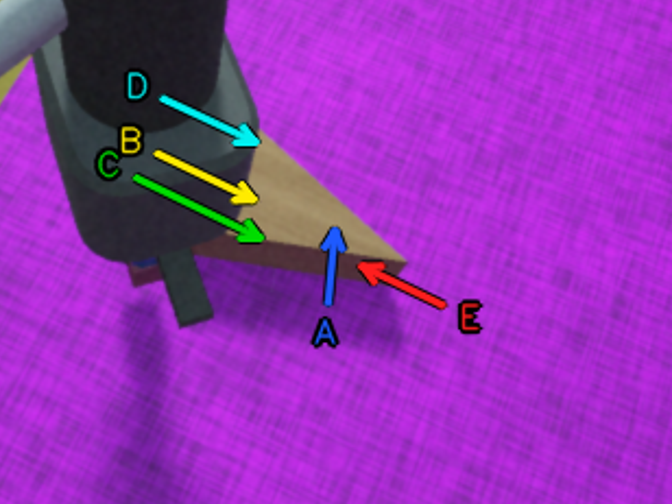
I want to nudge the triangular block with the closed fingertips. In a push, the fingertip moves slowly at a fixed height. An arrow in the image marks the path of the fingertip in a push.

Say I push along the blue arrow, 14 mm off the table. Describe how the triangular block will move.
It slides, and turns counterclockwise by about 30° (seen from above).
